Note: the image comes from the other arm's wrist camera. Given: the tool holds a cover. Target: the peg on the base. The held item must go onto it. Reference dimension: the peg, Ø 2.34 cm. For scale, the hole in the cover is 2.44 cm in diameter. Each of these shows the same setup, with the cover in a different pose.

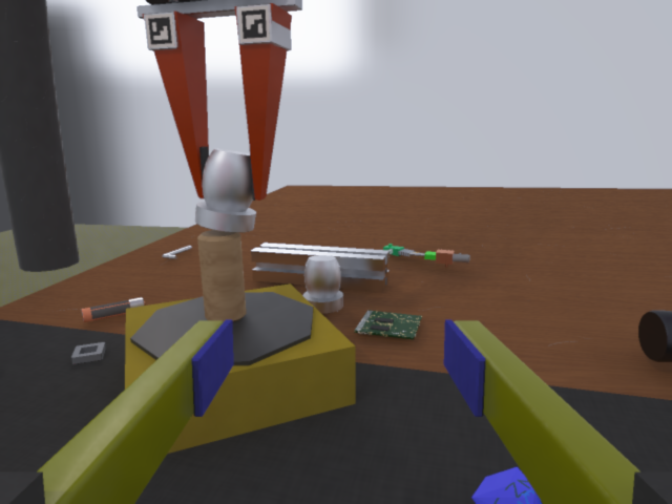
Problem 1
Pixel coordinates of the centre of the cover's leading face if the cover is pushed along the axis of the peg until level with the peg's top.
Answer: (225, 230)

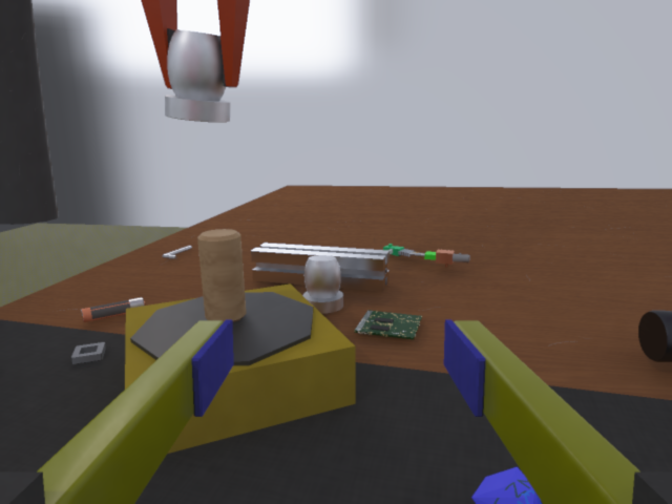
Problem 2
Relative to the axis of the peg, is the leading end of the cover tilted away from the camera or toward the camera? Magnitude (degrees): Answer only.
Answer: 6 deg away
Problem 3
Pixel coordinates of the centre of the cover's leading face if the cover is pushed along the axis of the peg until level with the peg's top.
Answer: (208, 232)

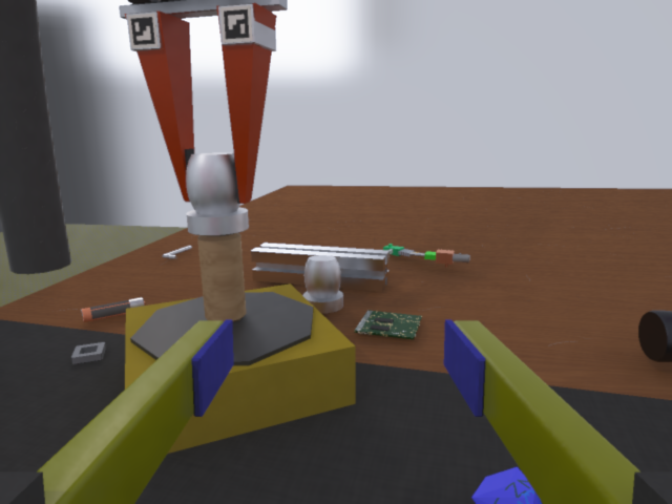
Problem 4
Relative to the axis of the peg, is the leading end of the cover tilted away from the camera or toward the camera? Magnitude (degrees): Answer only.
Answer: 0 deg
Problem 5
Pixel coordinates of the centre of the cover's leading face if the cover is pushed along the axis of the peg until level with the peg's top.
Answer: (219, 232)

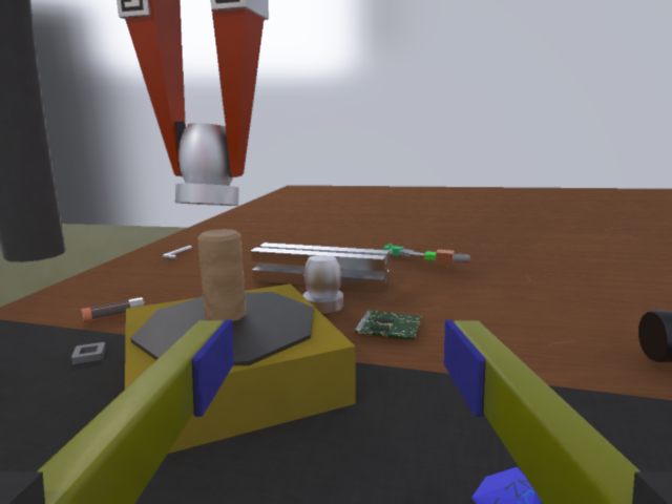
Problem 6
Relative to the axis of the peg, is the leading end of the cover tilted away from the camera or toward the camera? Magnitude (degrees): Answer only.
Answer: 10 deg toward
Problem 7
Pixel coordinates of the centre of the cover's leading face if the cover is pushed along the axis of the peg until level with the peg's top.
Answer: (210, 235)

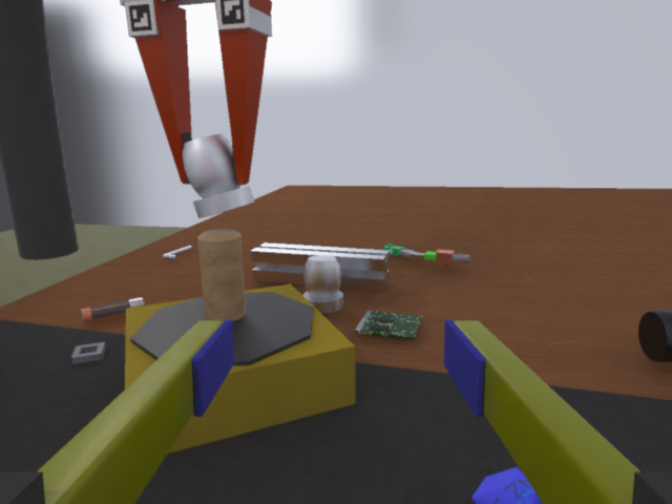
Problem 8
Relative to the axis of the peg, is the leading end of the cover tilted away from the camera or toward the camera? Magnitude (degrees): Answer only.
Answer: 7 deg toward
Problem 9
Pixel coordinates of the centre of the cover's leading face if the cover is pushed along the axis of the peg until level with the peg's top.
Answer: (228, 228)

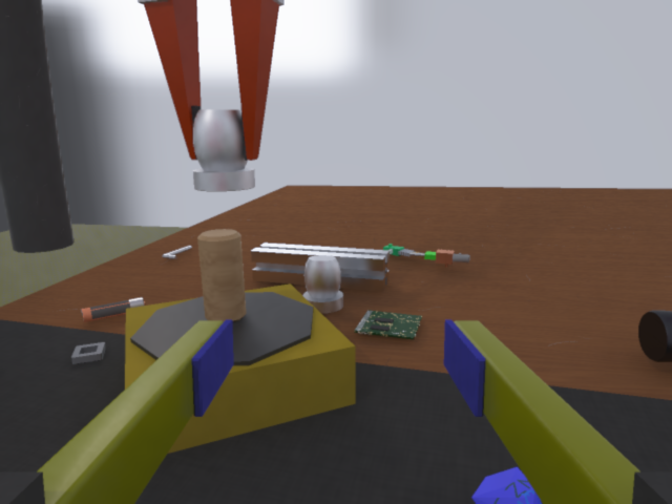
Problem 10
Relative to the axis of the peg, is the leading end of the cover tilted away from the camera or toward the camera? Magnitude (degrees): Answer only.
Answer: 0 deg
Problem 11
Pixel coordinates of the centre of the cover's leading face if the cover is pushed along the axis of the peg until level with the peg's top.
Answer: (228, 231)

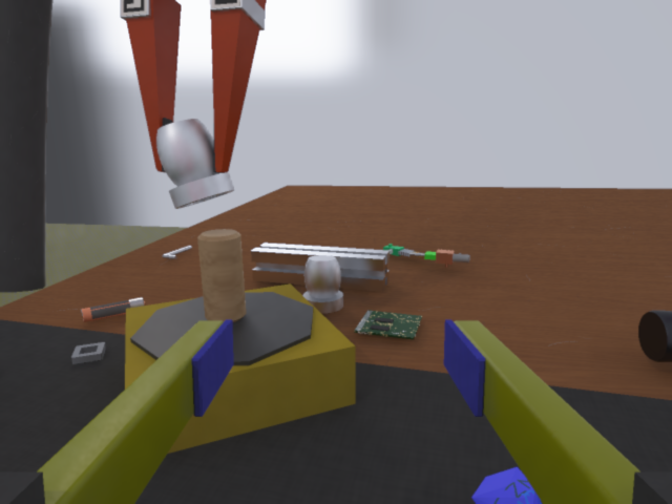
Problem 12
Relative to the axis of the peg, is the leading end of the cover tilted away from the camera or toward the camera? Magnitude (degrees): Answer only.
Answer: 11 deg toward
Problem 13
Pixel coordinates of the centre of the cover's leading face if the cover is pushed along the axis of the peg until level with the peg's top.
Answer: (208, 234)

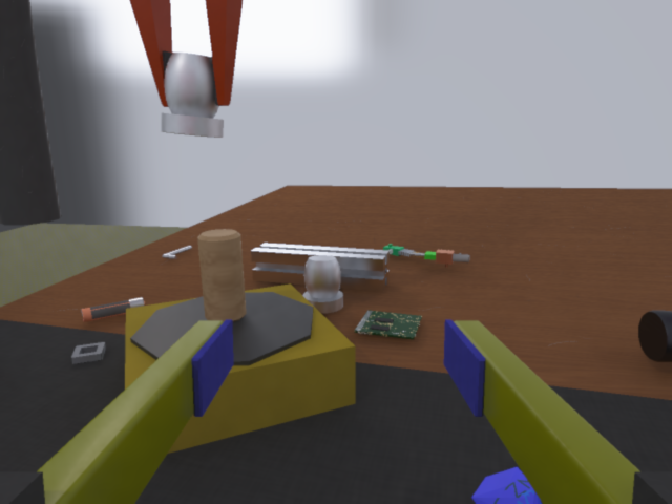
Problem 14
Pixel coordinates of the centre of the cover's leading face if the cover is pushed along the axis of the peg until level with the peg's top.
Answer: (201, 228)
